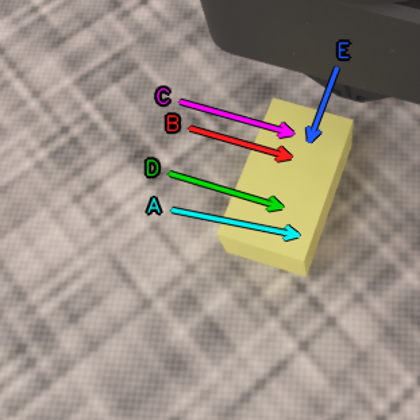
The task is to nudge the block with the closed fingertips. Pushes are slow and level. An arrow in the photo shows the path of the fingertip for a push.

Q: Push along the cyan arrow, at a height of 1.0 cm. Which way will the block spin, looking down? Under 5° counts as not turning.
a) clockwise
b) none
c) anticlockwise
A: c
